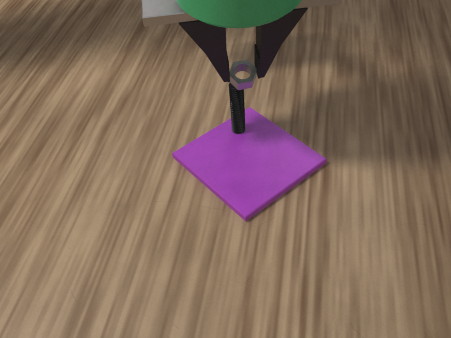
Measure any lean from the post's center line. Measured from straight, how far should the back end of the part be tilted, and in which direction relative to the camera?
24°, away from the camera

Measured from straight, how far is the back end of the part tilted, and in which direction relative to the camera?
24°, toward the camera

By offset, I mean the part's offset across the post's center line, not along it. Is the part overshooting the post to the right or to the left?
right

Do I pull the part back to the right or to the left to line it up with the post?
left
